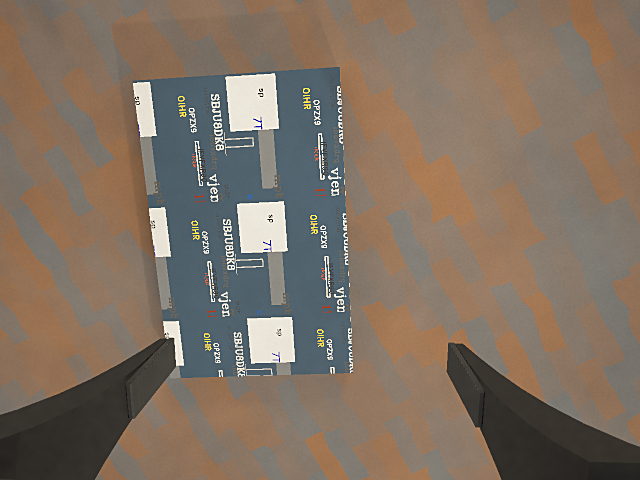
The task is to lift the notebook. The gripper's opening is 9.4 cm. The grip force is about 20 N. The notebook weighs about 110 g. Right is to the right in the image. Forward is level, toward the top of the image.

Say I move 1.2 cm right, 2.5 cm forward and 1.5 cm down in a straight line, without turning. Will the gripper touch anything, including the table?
No
